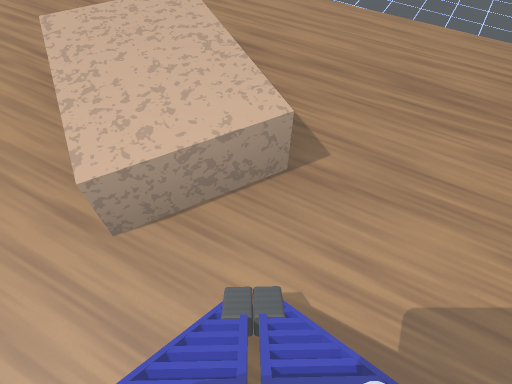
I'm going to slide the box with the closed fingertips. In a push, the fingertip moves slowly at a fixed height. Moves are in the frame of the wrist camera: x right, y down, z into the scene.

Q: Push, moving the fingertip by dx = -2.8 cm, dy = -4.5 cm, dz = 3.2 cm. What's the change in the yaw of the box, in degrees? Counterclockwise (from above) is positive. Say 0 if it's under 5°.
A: 0
